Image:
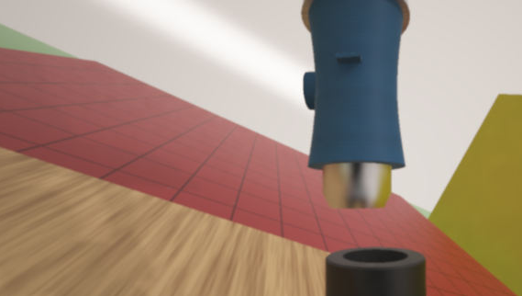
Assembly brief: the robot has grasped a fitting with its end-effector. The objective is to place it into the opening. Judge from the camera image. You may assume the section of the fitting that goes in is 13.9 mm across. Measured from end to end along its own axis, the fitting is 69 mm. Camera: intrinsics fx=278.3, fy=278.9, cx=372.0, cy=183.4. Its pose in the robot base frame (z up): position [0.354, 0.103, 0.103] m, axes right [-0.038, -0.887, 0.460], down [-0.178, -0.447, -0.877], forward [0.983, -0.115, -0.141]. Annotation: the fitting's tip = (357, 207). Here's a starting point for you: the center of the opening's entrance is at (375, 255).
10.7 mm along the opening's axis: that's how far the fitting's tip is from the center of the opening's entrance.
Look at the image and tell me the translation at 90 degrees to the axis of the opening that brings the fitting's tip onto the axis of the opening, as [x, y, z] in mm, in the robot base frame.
[5.8, -4.0, 0.6]
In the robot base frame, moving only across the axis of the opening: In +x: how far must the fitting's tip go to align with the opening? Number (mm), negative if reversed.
5.8
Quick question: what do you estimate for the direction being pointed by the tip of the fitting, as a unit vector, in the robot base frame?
[-0.23, -0.45, -0.86]
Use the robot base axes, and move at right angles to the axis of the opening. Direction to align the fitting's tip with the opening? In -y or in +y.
-y
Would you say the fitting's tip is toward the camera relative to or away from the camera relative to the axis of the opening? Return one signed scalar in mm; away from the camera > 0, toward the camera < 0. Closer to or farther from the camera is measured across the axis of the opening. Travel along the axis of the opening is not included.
-6.0
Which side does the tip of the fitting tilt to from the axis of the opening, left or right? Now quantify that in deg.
0 degrees
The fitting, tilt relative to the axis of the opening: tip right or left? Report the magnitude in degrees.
0 degrees
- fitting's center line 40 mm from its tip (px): (356, 14)
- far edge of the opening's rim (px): (374, 249)
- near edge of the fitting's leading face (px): (356, 208)
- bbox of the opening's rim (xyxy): [342, 249, 408, 262]
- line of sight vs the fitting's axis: 88 degrees
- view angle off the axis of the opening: 78 degrees
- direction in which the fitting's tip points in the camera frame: [0.01, 1.00, -0.05]
